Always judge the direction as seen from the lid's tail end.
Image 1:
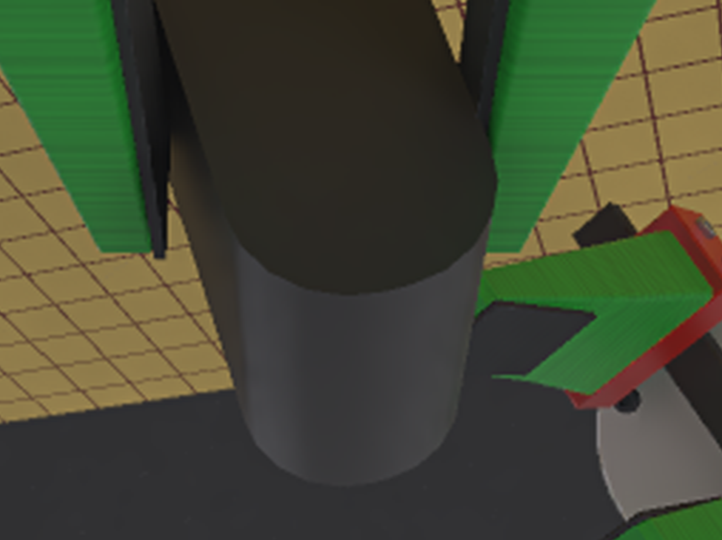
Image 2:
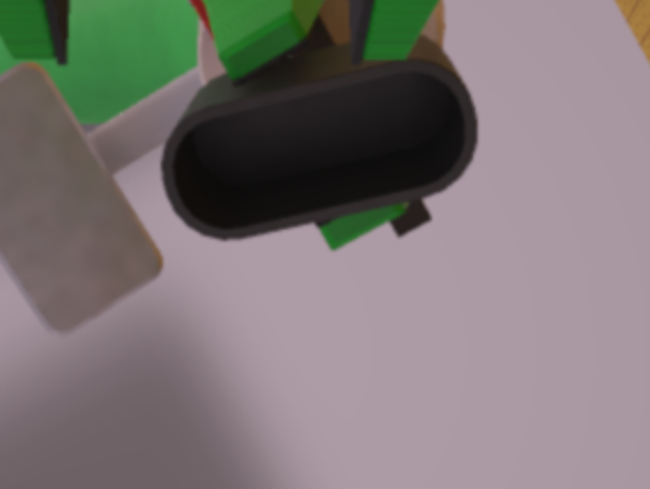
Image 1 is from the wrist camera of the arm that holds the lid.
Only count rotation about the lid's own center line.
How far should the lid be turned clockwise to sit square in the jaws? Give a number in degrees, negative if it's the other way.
+17
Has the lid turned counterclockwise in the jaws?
yes
